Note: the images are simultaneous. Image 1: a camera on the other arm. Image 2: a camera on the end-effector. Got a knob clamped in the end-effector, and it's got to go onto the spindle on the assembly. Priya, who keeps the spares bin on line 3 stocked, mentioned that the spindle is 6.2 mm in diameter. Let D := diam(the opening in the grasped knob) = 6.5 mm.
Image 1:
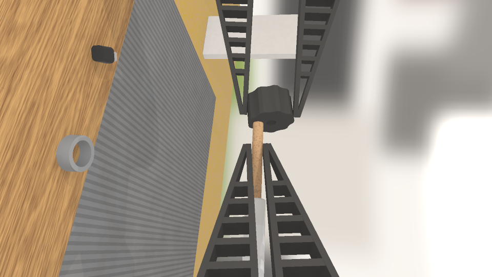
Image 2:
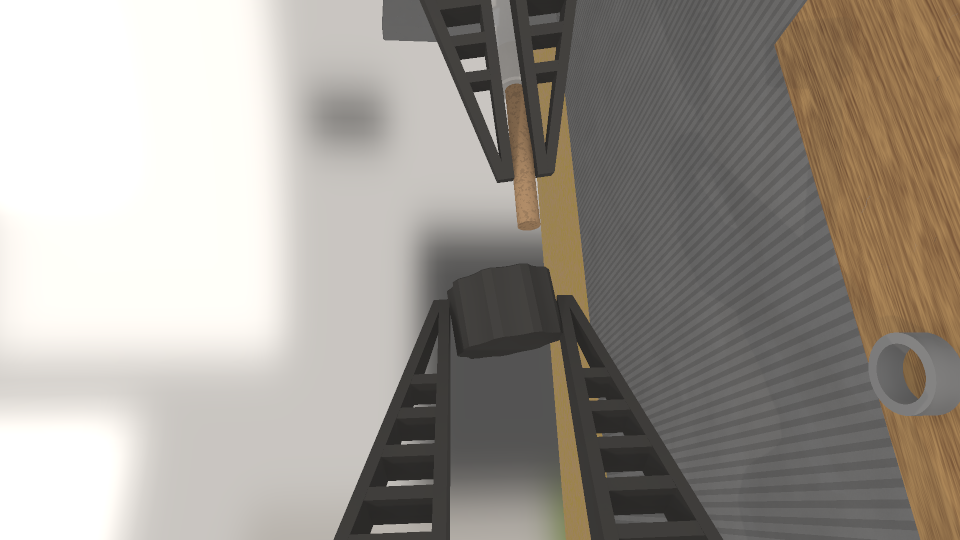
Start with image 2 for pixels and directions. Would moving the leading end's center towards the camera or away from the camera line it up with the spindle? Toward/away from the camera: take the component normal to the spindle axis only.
towards
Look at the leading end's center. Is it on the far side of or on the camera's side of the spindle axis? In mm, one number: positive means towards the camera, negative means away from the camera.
-17
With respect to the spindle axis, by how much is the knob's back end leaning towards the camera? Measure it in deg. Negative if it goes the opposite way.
-3
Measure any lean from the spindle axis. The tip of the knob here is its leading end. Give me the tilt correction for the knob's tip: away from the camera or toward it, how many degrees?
Away from the camera, 3°
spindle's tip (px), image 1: (258, 123)
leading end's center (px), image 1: (271, 122)
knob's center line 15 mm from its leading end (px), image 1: (268, 103)
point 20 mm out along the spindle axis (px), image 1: (259, 94)
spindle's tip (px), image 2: (529, 225)
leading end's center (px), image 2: (498, 282)
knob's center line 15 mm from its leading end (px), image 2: (508, 331)
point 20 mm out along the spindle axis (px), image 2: (536, 296)
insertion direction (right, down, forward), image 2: [-0.06, -0.93, 0.36]
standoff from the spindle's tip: 9 mm
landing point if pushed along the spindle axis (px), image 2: (496, 252)
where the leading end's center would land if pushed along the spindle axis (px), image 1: (270, 135)
